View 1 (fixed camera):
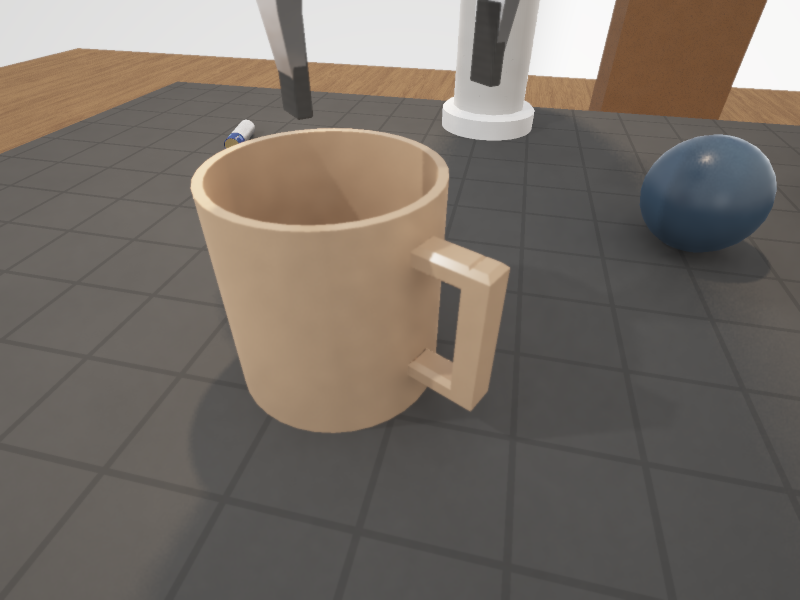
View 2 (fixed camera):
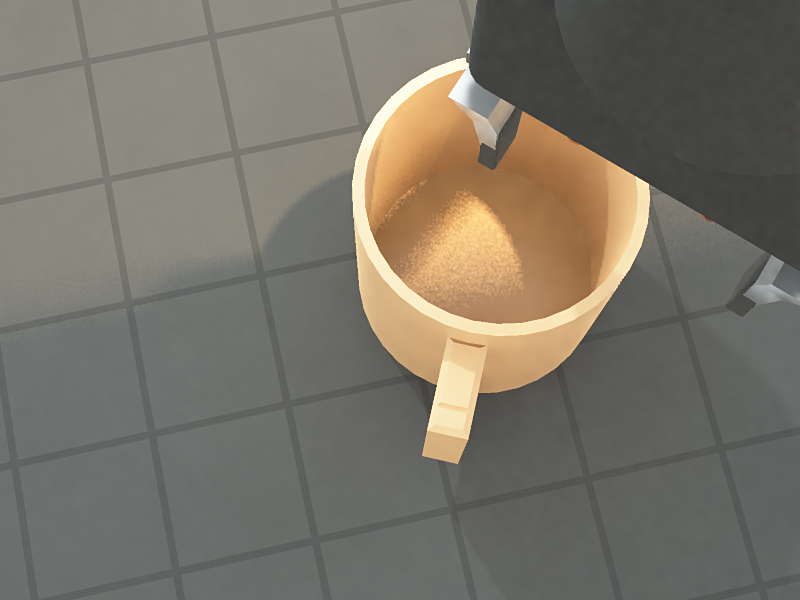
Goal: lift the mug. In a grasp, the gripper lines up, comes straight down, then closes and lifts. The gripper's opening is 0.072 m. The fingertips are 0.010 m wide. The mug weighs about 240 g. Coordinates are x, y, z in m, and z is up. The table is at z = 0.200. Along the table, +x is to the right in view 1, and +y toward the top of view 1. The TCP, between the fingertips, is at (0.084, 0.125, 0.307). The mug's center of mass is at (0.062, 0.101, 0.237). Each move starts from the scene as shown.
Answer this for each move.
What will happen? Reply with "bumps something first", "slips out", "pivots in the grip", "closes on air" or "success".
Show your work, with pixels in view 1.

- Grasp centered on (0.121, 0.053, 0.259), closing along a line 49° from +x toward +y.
Open fingertips: (451, 408) and (576, 283)
Their height above the table: 0.059 m
Way in: clear.
Between the pads: nothing. They close 0.006 m to the side of it.
Answer: closes on air

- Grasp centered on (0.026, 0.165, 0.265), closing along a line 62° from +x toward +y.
Open fingertips: (222, 194) and (321, 142)
Their height above the table: 0.065 m
Way in: clear.
Between the pads: nothing. They close 0.009 m to the side of it.
Answer: closes on air
